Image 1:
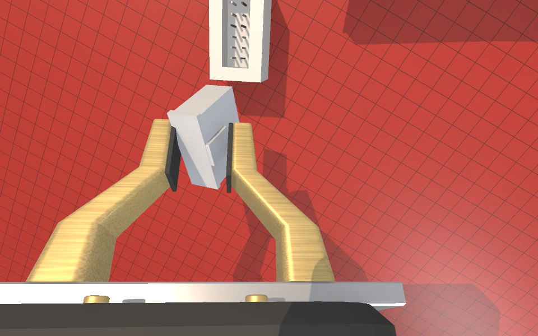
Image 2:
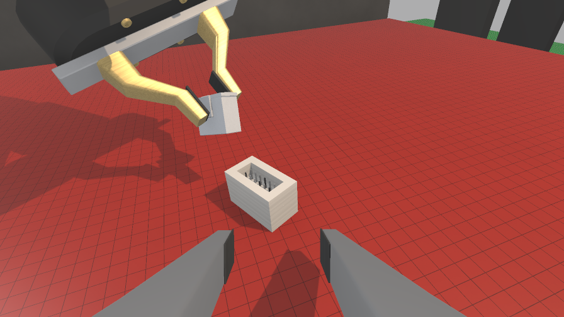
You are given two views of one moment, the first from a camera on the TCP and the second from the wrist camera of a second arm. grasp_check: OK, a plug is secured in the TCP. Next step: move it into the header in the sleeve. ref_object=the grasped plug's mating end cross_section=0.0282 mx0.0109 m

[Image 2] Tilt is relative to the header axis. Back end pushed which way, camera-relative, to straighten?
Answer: Toward the camera.
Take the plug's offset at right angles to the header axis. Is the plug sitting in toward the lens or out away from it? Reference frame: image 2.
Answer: out
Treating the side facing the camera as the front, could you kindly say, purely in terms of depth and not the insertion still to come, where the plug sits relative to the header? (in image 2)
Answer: Behind it
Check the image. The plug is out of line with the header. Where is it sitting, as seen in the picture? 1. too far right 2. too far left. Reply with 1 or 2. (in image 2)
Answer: 2
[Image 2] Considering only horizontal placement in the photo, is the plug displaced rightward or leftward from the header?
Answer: It's displaced leftward.
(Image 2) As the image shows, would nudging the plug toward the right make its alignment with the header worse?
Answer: No
